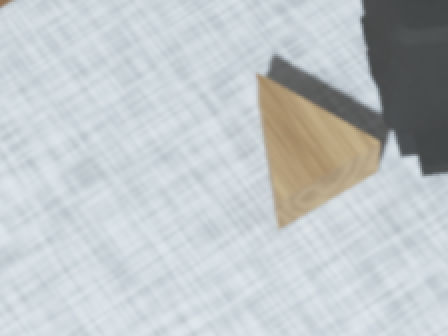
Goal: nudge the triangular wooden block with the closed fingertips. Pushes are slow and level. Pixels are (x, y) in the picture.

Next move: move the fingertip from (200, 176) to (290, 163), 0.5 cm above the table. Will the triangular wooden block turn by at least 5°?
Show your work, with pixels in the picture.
In the picture, it goes mostly right.
The center of mass is at (304, 153). Projected to the push's height, it's at (304, 162).
The push's line passes through the center of mass.
Pushing right, through the center of mass, slides it with almost no turn.
Answer: No.
